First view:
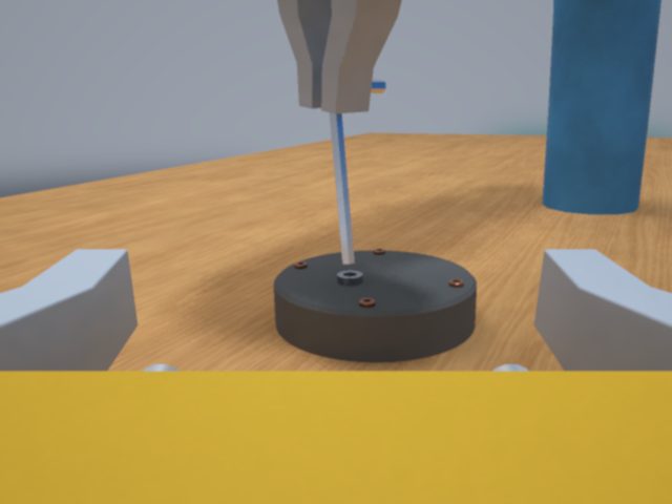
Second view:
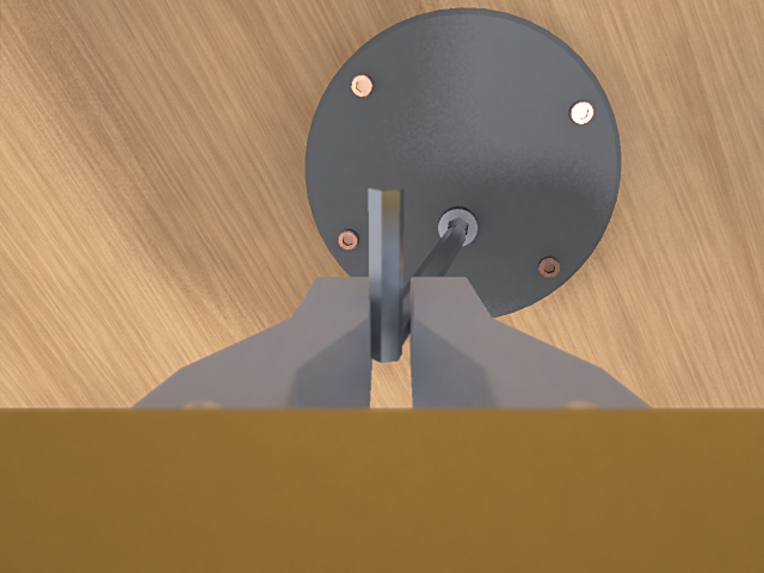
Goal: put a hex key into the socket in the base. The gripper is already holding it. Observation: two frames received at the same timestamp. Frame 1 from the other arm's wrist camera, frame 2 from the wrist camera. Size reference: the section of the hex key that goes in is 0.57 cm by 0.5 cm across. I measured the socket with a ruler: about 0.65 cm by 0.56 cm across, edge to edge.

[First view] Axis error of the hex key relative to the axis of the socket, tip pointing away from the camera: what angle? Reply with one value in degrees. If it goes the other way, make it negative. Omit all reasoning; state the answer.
-8
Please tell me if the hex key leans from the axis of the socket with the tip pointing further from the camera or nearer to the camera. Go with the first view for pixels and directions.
Nearer
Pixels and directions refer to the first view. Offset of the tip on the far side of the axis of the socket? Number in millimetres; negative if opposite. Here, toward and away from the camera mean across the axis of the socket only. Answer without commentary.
-0.1
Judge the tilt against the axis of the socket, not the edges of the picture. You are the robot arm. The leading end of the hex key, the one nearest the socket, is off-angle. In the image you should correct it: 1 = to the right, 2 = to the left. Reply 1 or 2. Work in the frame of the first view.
2
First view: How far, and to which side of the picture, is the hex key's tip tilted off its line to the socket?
4° to the right
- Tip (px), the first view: (348, 263)
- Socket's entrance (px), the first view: (349, 274)
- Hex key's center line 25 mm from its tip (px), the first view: (343, 204)
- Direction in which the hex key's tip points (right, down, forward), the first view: [0.09, 0.99, 0.13]
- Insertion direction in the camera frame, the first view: [0.02, 0.96, 0.27]
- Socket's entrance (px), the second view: (457, 228)
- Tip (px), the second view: (456, 234)
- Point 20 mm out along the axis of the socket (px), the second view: (457, 249)
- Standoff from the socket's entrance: 4.7 mm
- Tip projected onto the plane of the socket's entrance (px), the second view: (456, 229)
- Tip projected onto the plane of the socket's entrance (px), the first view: (348, 274)
